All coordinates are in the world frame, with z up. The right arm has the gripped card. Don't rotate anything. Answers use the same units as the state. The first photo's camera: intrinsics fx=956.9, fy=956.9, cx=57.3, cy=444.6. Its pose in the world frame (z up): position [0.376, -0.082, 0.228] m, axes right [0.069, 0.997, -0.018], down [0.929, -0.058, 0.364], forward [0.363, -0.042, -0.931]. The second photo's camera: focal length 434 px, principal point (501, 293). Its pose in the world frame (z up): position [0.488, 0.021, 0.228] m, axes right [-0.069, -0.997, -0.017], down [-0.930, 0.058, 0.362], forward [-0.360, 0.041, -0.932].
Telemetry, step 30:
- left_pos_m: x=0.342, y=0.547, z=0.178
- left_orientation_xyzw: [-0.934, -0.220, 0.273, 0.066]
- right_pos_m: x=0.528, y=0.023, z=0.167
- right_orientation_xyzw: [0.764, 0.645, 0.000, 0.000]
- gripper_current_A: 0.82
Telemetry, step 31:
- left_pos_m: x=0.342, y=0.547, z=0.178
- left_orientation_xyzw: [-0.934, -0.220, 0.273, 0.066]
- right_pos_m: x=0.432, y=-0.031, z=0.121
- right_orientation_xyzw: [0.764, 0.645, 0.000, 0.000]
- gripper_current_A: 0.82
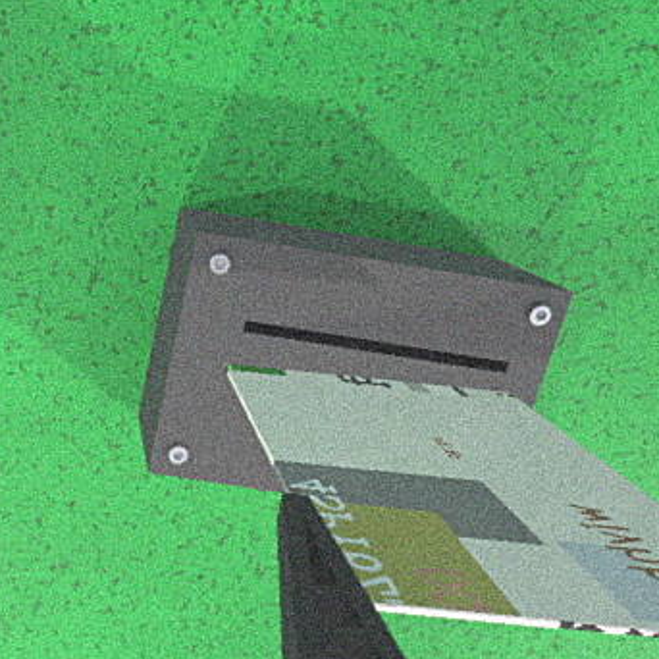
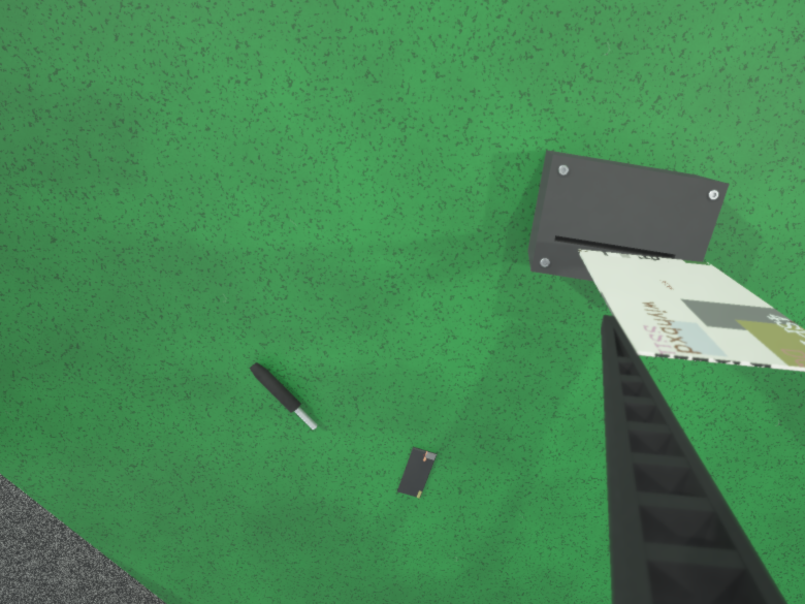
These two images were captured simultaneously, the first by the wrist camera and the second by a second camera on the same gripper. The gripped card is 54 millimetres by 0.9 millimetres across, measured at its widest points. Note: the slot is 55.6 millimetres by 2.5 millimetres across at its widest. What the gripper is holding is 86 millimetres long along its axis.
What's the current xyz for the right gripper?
x=0.432, y=-0.031, z=0.121
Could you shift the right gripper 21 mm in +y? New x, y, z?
x=0.432, y=-0.010, z=0.121
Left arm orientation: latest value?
[-0.934, -0.220, 0.273, 0.066]
